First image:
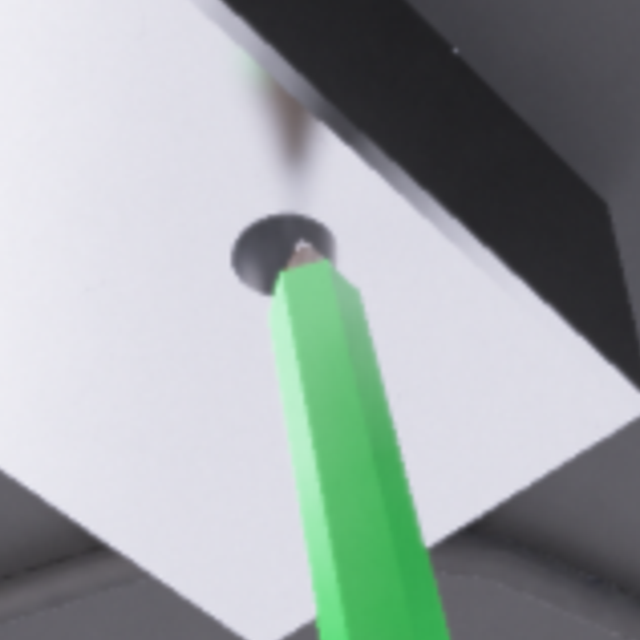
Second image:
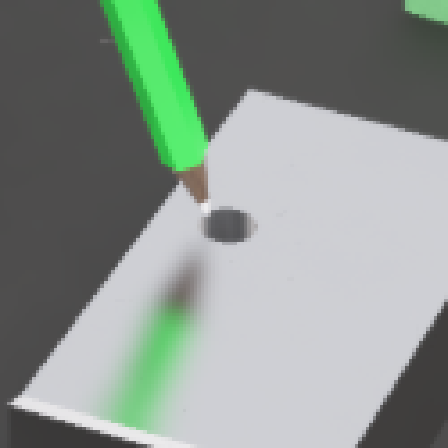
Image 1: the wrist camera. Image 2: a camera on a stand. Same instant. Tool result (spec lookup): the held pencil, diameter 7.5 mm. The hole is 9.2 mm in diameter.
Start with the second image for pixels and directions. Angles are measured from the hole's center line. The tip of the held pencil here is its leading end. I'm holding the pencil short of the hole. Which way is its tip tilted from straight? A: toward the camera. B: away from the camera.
B
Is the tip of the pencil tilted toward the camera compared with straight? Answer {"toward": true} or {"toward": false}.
{"toward": false}
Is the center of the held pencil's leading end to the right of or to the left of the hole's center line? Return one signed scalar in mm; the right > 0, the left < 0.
-3.2
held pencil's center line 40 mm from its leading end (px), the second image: (136, 23)
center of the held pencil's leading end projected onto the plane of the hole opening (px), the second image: (206, 225)
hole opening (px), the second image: (227, 225)
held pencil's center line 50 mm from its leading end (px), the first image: (358, 513)
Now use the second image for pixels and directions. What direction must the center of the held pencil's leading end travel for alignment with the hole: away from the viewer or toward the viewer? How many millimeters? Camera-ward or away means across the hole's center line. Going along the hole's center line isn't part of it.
away, 0.3 mm
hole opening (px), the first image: (285, 256)
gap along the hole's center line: 2.3 mm
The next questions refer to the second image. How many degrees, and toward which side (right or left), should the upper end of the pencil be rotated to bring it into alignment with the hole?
17° to the right
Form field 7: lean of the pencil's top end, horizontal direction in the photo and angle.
Left, 17°
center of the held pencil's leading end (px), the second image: (207, 213)
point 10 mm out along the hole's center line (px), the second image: (231, 172)
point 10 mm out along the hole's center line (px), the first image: (292, 335)
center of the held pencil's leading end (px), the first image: (302, 245)
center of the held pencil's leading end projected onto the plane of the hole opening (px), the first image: (300, 227)
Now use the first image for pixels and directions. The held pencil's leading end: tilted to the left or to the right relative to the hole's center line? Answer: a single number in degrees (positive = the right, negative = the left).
-2
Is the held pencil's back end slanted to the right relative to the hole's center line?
yes
